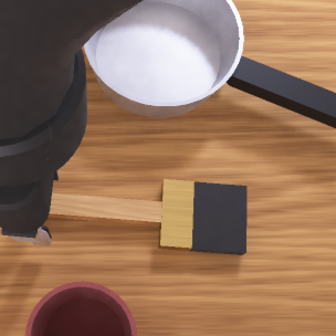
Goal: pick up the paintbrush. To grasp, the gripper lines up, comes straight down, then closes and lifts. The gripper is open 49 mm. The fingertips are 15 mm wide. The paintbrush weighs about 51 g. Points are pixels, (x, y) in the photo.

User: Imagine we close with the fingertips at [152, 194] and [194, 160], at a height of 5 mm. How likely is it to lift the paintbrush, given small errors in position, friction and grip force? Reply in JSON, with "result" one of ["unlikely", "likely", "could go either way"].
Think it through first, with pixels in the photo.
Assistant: Way in: a finger hits the paintbrush at [153, 201].
Answer: {"result": "unlikely"}
